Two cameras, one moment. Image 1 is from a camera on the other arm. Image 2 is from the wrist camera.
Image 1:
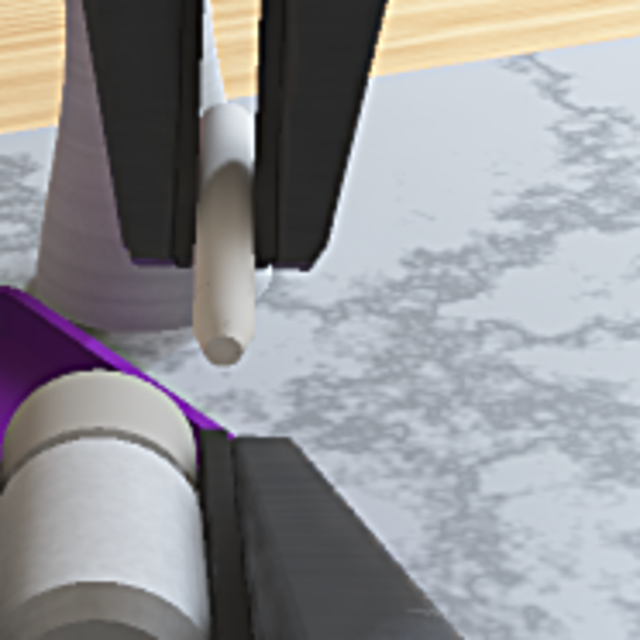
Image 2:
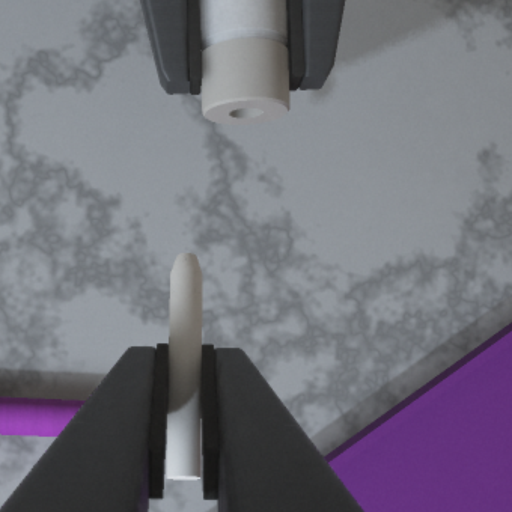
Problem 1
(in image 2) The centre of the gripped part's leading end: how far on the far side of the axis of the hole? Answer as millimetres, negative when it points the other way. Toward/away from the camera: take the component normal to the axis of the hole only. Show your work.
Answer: Image 2: leading end at (186, 256), hole at (246, 113)
Image 1: leading end at (223, 351), hole at (98, 456)
Let g be the gap along the axis, d the offset away from image 2's camera, and s the offset to the right in image 2
s ≈ -10.4 mm
In image 2 it looks 21.8 mm out along the axis: 0.96 g + 0.28 d + 0.01 s = 21.8
In image 1 it looks 8.8 mm out along the axis: 0.46 g - 0.89 d + 0.04 s = 8.8
Solving: g = 22.5 mm, d = 1.2 mm
=> +1.2

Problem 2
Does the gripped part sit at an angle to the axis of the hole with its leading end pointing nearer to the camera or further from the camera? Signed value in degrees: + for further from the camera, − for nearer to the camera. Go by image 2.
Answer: +14

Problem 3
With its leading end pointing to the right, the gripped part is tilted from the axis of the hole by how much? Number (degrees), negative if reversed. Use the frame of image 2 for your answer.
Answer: +2

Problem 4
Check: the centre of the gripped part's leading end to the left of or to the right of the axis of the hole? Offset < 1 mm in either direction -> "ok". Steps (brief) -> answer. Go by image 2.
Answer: Leading end at (186, 256), hole at (246, 113)
Gap along the axis ≈ 22.5 mm
Pushed straight in, it lands at (181, 118)
Its miss has a component of 64.3 px to the left
Scale that way ≈ 6.2 px/mm
Offset = 64.3 / 6.2 = 10.4 mm
=> Left
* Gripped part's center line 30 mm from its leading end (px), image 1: (225, 157)
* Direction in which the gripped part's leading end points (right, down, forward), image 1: [-0.06, 0.67, -0.74]
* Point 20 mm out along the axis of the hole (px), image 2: (250, 237)
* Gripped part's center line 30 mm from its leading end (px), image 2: (184, 441)
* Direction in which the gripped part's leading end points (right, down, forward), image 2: [0.02, -0.97, 0.26]
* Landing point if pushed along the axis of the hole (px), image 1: (240, 477)

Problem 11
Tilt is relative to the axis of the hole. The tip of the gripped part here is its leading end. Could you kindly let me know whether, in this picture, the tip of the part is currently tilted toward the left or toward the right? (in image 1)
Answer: The tip is tilted toward the left.

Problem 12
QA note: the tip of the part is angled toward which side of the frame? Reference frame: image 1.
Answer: Left
